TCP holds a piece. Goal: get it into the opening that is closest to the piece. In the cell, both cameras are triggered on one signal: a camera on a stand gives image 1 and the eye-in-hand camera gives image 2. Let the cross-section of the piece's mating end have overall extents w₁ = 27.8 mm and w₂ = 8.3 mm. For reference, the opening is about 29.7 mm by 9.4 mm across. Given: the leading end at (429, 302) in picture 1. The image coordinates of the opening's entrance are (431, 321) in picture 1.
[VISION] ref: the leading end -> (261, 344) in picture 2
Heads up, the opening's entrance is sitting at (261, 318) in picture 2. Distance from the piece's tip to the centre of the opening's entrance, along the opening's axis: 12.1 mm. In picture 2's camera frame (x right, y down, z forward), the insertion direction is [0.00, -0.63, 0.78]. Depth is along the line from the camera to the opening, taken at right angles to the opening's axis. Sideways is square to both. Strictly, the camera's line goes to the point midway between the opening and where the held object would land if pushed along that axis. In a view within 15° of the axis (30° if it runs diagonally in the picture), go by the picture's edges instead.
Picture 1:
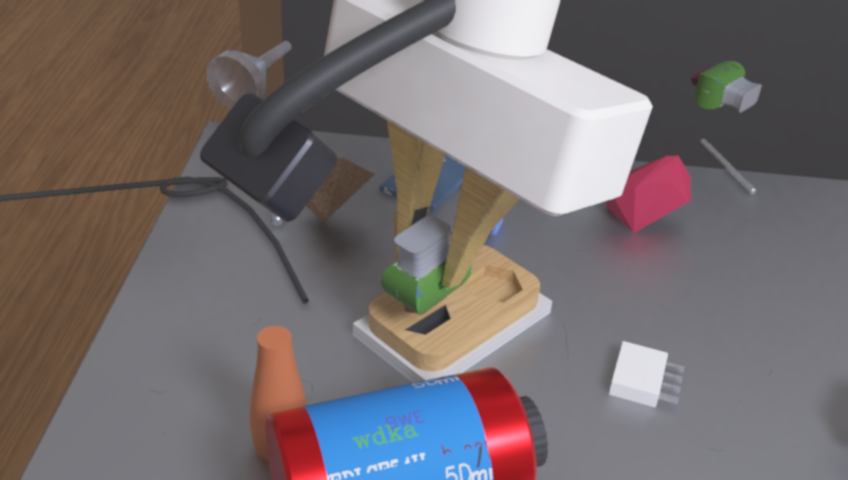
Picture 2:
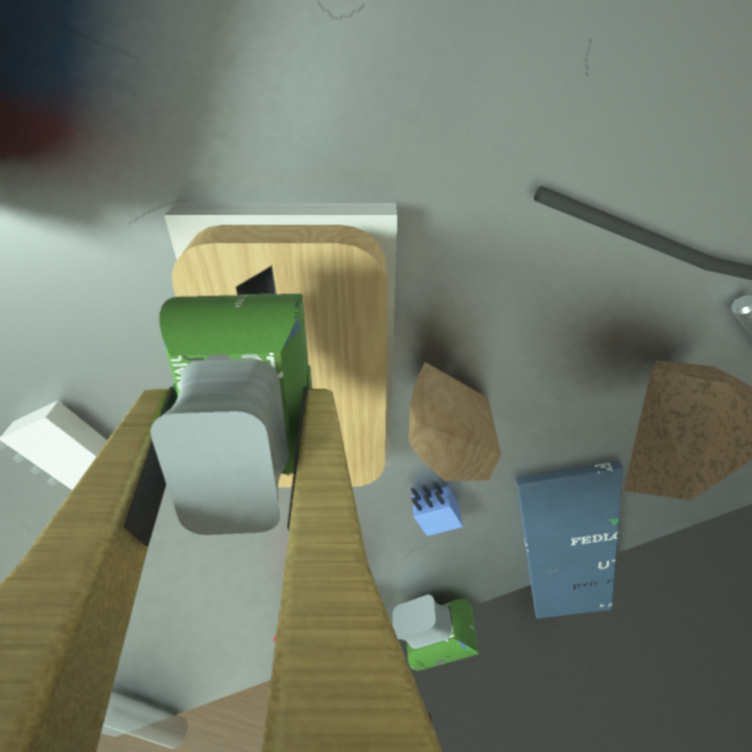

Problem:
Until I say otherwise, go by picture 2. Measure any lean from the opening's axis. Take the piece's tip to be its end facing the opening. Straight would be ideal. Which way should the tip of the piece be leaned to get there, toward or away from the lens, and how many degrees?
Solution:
Toward the lens, 8°
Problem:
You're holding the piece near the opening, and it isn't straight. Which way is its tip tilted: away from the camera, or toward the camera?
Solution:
away
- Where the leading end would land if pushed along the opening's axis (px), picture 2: (270, 318)
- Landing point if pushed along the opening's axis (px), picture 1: (428, 319)
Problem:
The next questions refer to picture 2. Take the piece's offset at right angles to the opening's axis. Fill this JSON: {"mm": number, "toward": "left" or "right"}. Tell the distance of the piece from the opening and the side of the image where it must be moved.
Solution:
{"mm": 2.2, "toward": "left"}
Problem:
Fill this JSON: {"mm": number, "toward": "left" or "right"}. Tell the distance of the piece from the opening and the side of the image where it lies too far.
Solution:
{"mm": 2.2, "toward": "right"}
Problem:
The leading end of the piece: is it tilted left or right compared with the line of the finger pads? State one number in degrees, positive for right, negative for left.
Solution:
-3
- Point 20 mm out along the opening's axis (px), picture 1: (433, 293)
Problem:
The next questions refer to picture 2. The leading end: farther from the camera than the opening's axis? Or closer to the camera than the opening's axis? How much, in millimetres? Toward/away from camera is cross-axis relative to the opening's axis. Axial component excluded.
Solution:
Closer, 1.0 mm
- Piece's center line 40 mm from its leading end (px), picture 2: (228, 452)
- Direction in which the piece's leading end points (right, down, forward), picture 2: [-0.06, -0.53, 0.85]
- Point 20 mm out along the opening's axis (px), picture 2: (245, 364)
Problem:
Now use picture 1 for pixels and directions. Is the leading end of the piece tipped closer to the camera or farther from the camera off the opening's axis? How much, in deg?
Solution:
Farther, 3°
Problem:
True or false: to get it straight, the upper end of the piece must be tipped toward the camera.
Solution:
False
